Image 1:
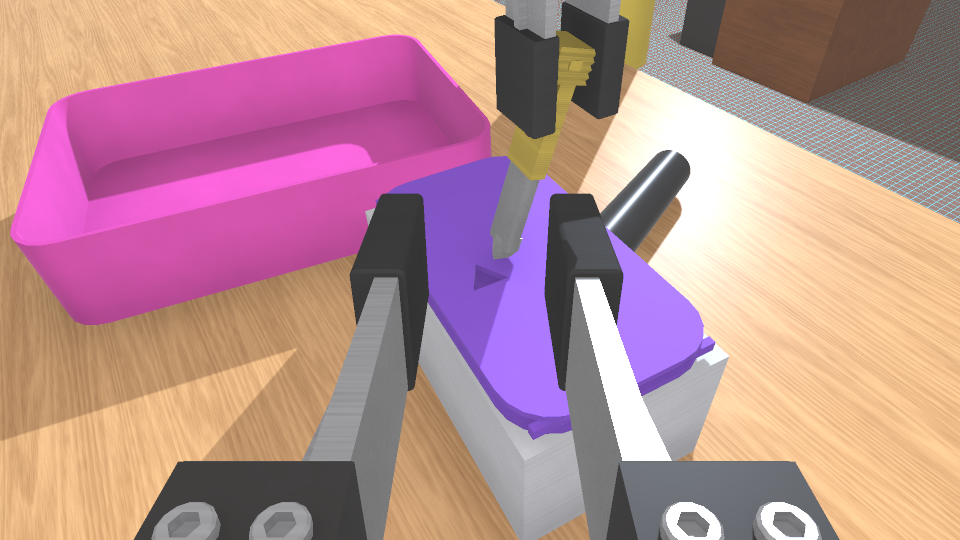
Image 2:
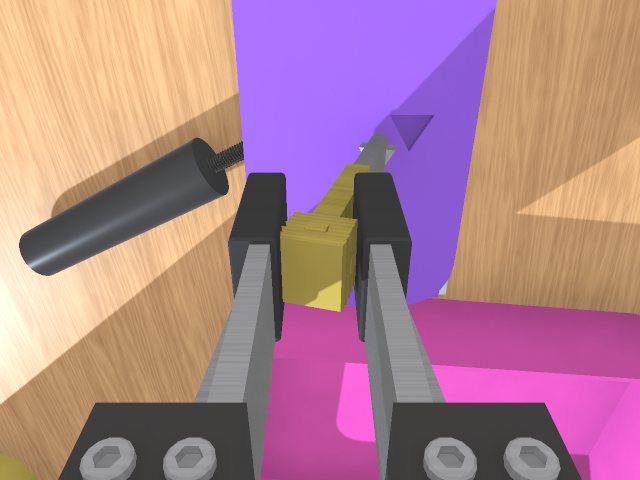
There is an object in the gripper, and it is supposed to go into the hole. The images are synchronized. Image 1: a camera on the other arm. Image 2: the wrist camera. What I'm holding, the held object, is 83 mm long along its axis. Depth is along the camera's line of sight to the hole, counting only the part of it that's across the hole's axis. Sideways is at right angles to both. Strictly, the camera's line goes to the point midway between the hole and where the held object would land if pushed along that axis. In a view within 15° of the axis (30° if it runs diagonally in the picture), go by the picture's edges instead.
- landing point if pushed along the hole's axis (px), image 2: [381, 148]
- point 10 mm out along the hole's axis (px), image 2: [416, 137]
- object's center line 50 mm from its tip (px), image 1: [534, 137]
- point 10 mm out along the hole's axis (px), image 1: [485, 257]
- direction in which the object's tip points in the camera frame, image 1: [-0.23, 0.77, 0.59]
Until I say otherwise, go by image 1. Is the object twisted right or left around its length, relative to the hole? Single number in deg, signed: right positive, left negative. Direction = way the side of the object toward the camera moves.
0
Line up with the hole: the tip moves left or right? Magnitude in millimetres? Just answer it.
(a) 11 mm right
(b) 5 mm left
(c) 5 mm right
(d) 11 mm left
b
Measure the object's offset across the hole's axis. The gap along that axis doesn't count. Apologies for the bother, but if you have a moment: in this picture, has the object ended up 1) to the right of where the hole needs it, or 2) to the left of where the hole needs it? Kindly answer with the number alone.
1
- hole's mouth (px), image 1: [486, 277]
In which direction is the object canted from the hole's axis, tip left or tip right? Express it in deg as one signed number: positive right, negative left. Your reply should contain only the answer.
-15
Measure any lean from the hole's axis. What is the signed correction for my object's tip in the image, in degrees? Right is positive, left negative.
15°
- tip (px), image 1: [498, 255]
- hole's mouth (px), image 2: [411, 127]
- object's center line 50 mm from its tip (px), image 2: [347, 209]
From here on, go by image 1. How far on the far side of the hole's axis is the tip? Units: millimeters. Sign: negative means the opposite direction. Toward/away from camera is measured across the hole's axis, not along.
+11
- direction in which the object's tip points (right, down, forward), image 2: [0.27, -0.45, 0.85]
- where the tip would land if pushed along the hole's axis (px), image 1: [498, 257]
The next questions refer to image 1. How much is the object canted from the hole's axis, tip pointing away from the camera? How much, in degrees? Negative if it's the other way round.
-5
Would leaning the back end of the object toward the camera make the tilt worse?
No
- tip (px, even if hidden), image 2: [381, 150]
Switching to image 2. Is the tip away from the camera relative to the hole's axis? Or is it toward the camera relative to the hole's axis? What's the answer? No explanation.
away
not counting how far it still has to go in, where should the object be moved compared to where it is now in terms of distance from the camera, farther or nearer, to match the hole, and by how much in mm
nearer, 3 mm
